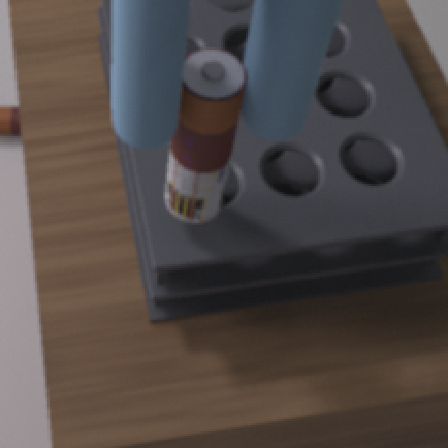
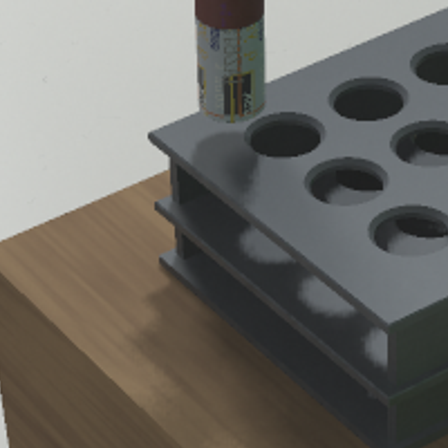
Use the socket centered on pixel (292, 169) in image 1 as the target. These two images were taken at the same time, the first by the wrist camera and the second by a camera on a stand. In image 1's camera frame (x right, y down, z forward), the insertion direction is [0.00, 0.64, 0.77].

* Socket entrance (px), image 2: x=346, y=181
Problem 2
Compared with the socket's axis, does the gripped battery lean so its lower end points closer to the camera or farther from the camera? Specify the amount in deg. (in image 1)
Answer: 1° closer
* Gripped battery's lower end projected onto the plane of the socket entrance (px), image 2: x=233, y=133
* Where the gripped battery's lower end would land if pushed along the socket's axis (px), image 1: x=191, y=212
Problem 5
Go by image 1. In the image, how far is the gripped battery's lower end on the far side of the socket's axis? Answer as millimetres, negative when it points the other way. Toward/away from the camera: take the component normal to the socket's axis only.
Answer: -20
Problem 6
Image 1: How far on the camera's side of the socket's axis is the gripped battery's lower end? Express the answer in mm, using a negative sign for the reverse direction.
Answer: 20
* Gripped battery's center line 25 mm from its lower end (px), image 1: x=202, y=141
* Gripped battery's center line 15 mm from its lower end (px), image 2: x=230, y=43
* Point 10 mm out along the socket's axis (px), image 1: x=298, y=149
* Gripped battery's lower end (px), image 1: x=193, y=198
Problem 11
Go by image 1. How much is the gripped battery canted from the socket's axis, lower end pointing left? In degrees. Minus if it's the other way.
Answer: 0
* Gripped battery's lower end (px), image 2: x=232, y=105
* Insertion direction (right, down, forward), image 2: [0.08, 0.73, 0.68]
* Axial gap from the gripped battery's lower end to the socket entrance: 7 mm
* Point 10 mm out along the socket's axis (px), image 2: x=345, y=140
